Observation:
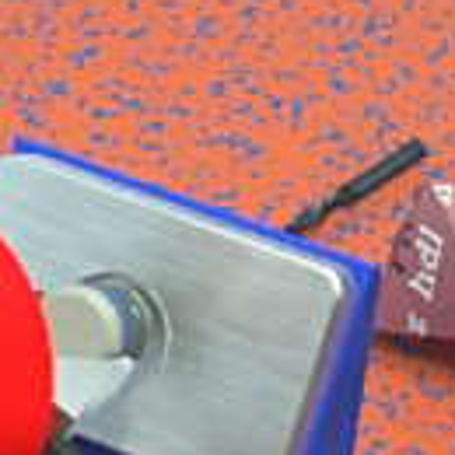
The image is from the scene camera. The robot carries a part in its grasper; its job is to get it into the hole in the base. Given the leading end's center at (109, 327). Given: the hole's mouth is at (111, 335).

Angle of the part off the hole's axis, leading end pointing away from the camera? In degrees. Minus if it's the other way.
0
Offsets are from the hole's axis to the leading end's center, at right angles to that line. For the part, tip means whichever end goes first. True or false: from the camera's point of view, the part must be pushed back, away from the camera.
True
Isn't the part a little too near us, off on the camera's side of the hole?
Yes
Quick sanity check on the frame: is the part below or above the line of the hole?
Above
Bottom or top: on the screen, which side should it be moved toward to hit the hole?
bottom
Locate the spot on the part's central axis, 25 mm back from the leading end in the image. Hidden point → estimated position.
(71, 335)
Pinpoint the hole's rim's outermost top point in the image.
(101, 280)
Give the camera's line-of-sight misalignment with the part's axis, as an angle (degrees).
22°
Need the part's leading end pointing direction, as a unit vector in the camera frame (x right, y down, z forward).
[0.36, -0.13, 0.92]
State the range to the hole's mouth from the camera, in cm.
57.6 cm
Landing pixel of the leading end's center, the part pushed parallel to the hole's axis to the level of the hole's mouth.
(123, 325)
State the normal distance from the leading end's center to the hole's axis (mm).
4.3 mm
